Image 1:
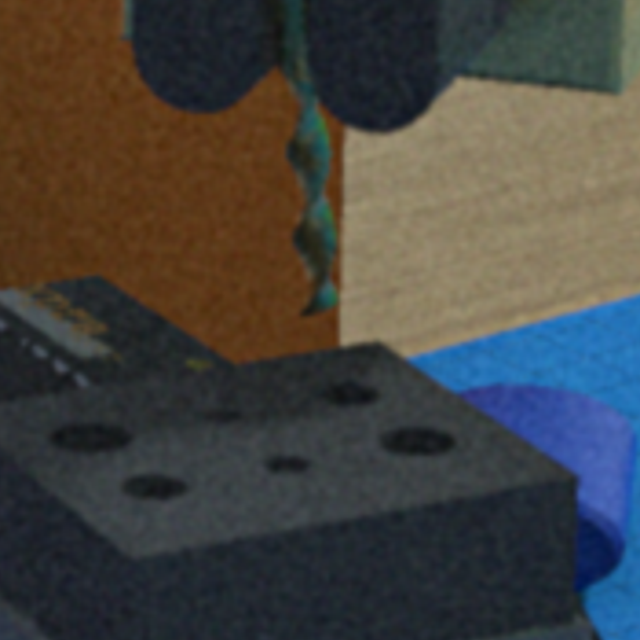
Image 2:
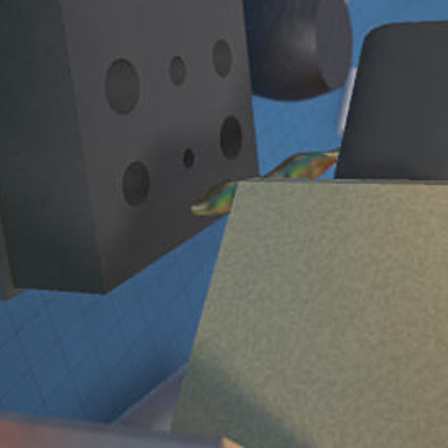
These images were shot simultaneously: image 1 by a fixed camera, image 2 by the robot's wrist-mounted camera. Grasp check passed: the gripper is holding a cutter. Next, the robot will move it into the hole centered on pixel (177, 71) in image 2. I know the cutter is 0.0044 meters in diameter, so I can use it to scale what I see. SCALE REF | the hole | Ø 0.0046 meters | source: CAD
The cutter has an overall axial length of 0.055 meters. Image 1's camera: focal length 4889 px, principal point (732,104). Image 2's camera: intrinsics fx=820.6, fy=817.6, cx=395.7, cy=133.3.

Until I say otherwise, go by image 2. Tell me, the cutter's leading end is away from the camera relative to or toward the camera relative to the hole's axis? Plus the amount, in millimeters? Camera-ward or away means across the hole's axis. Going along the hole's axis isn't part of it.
Toward, 8 mm

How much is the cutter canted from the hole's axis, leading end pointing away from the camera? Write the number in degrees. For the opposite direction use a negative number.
-10.1

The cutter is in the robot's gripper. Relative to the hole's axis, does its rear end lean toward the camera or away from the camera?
Away
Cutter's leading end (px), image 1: (318,306)
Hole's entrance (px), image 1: (287,464)
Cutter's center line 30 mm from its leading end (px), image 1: (301,70)
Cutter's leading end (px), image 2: (197,207)
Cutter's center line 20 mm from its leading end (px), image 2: (328,158)
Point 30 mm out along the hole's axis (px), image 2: (363,67)
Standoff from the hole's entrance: 8 mm
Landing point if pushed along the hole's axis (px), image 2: (146,205)
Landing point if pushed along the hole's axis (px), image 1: (317,384)

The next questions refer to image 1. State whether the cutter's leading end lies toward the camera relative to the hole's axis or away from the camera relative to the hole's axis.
Away

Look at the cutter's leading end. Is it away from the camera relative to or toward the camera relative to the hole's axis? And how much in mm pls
Away, 21 mm

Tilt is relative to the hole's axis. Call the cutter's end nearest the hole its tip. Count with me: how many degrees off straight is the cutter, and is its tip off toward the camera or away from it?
22.5 degrees, away from the camera.
